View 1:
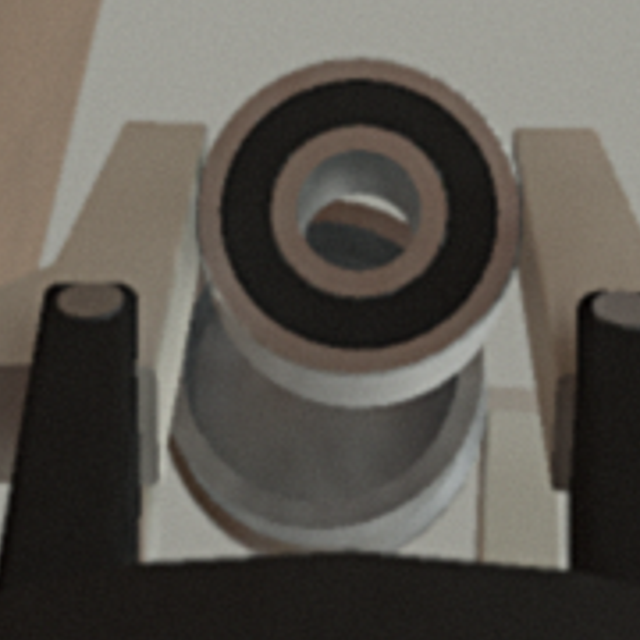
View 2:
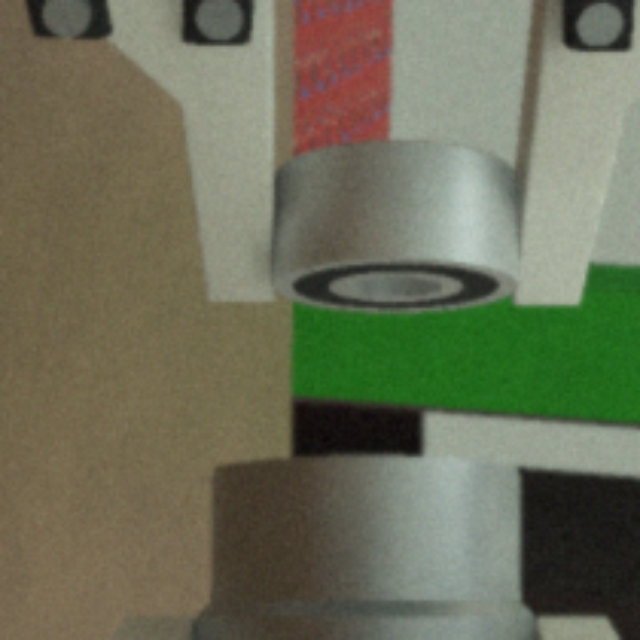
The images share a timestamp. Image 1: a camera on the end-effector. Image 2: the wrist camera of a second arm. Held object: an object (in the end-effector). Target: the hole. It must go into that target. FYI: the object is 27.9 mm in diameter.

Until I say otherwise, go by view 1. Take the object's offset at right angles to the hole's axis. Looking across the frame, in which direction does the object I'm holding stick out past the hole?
To the right.
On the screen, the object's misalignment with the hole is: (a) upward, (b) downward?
(a) upward
